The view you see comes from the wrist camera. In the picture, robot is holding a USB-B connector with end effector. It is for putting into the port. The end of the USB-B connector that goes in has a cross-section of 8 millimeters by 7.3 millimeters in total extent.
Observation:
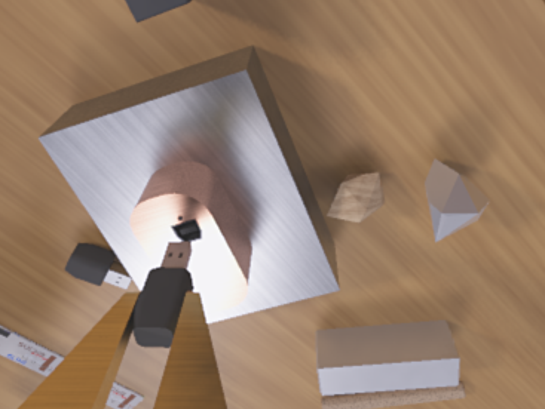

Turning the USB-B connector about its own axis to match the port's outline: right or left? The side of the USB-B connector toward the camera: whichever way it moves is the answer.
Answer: left
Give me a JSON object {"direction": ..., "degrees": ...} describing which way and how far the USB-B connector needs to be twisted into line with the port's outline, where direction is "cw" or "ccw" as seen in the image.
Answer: {"direction": "ccw", "degrees": 19}
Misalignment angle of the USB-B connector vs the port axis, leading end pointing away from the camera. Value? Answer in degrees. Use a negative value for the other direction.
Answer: -7
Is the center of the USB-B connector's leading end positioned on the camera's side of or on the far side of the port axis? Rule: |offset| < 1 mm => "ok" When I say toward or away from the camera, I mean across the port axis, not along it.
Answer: far side
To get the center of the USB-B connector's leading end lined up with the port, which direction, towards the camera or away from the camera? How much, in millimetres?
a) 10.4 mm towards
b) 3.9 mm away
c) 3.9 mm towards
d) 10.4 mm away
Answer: c
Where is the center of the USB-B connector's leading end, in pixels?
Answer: [181, 248]
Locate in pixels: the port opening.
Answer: [188, 231]
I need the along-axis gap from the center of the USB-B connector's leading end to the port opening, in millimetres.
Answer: 4.1 mm
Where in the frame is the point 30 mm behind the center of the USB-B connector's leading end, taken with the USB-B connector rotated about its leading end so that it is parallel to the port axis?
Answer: [155, 326]
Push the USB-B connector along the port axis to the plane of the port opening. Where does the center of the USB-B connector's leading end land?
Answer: [184, 239]
